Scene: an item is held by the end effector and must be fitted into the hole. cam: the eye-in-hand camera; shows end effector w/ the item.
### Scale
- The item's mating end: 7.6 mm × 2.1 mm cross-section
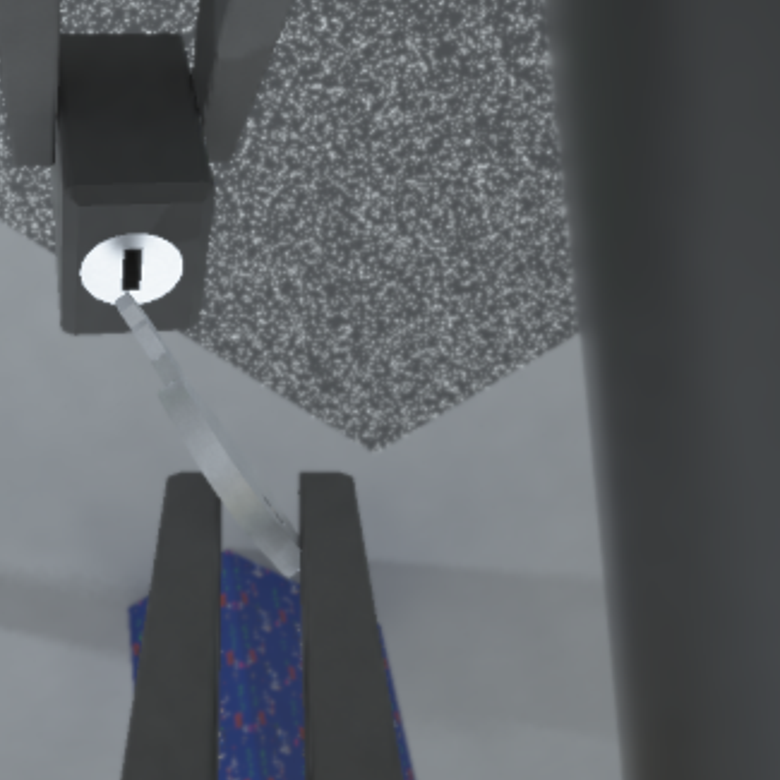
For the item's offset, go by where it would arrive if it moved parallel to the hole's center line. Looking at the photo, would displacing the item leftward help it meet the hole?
No
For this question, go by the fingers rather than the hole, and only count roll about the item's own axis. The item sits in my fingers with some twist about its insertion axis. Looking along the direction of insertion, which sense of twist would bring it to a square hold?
Clockwise
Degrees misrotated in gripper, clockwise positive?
-25°
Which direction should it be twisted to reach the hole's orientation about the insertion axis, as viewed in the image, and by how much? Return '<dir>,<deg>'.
clockwise,30
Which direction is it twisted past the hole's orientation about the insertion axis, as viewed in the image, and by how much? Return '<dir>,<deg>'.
counterclockwise,30
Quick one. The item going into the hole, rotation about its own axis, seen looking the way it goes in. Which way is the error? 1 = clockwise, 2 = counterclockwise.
2
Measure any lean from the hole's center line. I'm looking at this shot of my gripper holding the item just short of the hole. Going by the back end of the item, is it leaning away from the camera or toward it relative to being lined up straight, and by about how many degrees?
Toward the camera, 6°
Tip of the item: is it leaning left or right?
Left.
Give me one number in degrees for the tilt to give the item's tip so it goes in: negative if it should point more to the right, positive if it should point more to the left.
-17°
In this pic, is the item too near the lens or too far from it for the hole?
Too far
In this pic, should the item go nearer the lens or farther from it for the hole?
Nearer
